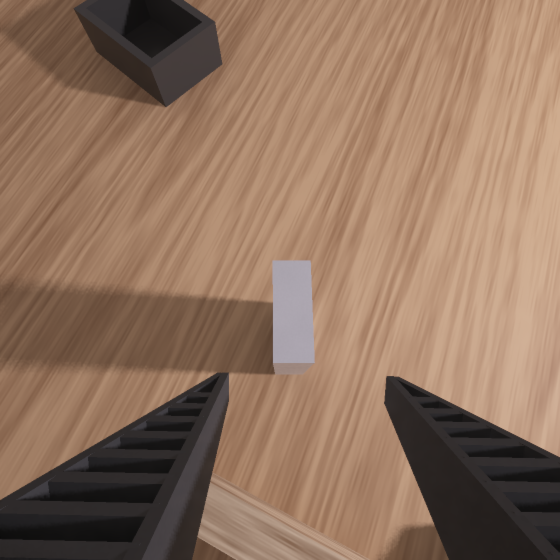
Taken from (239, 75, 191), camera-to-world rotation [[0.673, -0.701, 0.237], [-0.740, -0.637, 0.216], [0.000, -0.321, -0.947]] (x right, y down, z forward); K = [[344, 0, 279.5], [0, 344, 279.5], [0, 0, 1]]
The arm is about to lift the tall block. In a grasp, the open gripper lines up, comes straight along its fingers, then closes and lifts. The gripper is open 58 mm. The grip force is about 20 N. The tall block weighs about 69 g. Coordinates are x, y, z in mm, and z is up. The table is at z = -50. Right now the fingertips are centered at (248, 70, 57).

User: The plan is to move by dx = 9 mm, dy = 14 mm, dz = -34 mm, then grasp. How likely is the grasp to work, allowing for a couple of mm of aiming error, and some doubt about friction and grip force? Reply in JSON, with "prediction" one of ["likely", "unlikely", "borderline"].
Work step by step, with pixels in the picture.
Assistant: Open fingertips: (232, 352) and (353, 355)
Their height above the table: 74 mm
Way in: clear.
The fingers overlap it by 13 mm from their tips.
Width at the pads: 18 mm
Once gripped, the pads press on it head-on.
Weight: about 69 g
Center of mass: (290, 326)
The pads can hold that.
Answer: {"prediction": "likely"}

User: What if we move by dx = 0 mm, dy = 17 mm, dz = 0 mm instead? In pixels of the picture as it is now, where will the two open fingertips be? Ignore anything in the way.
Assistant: (197, 355) and (349, 358)

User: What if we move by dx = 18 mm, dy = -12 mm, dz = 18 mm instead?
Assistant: (285, 367) and (463, 371)
